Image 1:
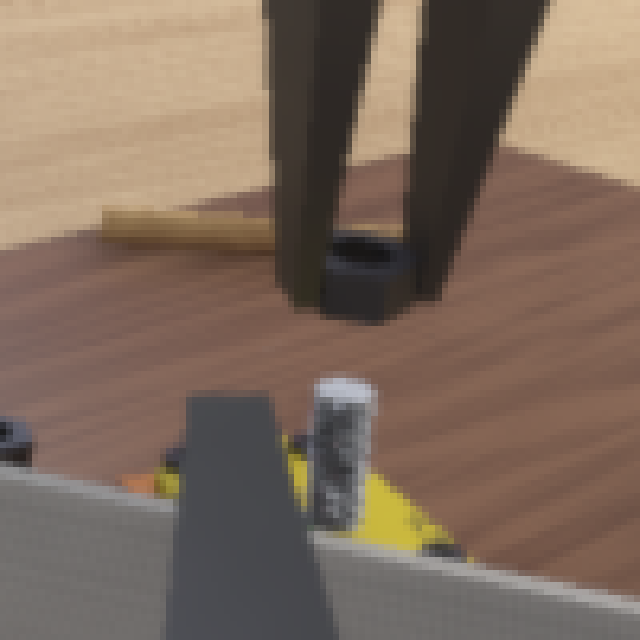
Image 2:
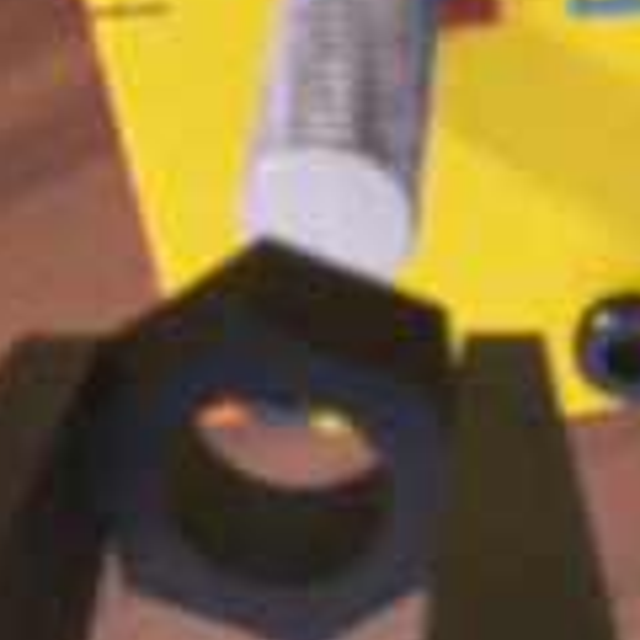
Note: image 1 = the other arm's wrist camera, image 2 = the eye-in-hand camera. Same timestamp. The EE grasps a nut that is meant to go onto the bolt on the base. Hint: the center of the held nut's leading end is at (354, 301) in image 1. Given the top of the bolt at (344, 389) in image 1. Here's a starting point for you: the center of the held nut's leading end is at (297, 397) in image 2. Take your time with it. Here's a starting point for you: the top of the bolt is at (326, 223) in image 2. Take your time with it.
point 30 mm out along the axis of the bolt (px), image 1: (366, 160)
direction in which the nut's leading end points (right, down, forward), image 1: [-0.13, 0.85, 0.51]
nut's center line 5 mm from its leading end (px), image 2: (281, 468)
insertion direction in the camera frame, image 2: [0.00, -0.64, 0.77]
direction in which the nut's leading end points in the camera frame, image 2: [0.01, -0.54, 0.84]
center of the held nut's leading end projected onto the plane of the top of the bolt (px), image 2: (324, 221)
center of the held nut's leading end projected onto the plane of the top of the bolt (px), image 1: (345, 389)
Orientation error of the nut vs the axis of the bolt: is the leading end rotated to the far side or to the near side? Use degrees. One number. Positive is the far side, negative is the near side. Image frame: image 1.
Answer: 7
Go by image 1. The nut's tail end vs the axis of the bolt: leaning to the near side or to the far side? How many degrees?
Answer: near side, 7 deg
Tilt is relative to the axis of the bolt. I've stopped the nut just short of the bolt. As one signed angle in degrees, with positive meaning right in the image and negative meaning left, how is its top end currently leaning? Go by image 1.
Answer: 3°
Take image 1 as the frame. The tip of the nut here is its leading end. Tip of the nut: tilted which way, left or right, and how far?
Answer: 3° to the left
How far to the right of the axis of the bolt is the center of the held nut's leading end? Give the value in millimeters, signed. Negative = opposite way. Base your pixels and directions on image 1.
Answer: 0.1
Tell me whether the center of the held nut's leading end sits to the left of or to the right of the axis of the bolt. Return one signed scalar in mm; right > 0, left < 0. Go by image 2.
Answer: -0.1
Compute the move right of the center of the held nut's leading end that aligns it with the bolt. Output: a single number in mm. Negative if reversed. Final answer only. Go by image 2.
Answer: 0.1
